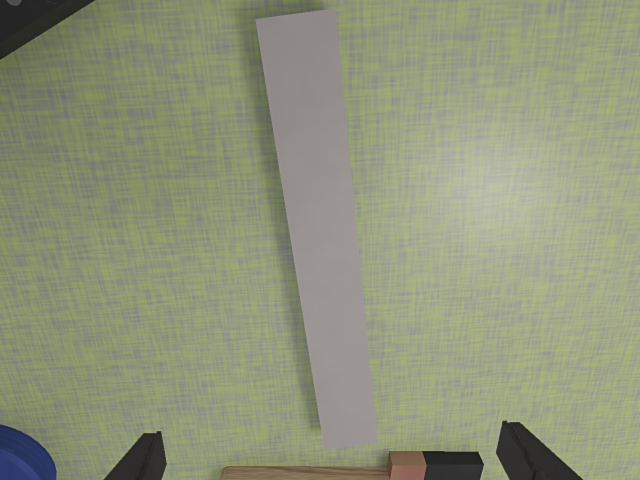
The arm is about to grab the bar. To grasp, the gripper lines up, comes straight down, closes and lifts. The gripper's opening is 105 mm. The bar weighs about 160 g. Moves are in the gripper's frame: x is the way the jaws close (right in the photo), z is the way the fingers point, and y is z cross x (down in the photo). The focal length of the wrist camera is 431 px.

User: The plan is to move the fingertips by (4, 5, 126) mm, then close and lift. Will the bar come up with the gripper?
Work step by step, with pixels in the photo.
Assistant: Open fingertips: (235, 277) and (413, 274)
Their height above the table: 19 mm
Way in: clear.
Between the pads: nothing. They close 2 mm short of it.
Answer: No.

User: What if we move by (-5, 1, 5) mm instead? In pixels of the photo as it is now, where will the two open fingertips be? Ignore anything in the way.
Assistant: (152, 438) and (476, 428)

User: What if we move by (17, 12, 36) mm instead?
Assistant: (236, 394) and (495, 387)

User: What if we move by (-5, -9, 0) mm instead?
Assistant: (142, 424) and (487, 414)

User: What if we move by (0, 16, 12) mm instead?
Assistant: (180, 453) and (476, 443)

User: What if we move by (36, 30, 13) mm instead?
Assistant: (286, 478) and (566, 468)
